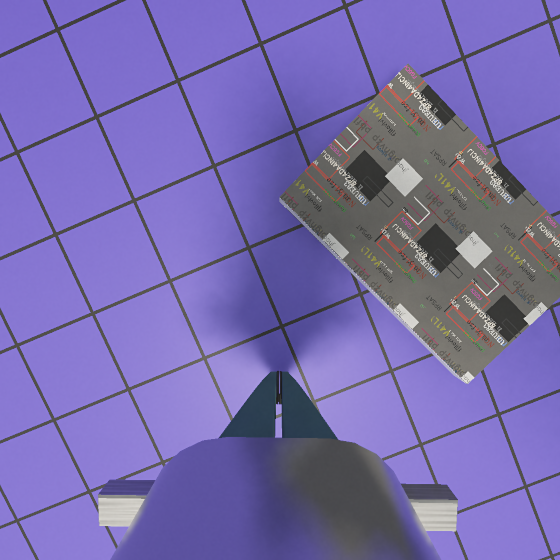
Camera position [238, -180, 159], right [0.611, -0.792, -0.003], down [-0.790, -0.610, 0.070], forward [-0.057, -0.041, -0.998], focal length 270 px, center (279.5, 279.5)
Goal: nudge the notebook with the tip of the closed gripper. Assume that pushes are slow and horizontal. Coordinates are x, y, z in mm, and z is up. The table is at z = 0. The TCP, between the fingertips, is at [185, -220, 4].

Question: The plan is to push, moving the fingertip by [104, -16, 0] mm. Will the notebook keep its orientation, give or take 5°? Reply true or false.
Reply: true
